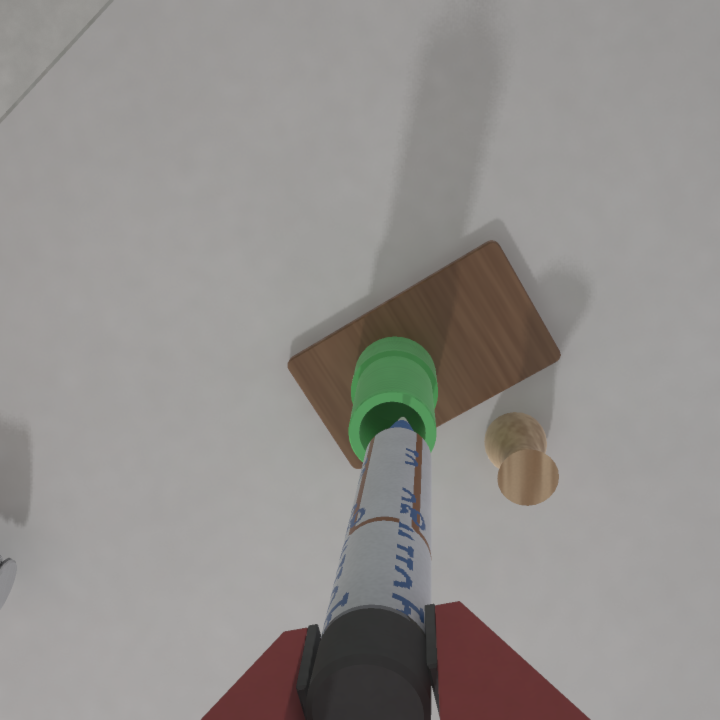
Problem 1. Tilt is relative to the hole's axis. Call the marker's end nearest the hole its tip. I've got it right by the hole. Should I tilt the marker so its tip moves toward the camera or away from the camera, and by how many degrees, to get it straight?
Tip toward the camera, 3°
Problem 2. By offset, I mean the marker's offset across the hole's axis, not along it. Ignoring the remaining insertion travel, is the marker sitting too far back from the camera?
No.
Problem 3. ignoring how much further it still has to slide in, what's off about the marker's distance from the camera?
it's too close
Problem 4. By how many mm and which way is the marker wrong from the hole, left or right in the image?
3 mm right
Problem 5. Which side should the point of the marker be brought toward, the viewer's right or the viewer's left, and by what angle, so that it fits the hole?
The viewer's left, 2°
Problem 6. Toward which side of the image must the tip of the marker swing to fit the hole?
Left
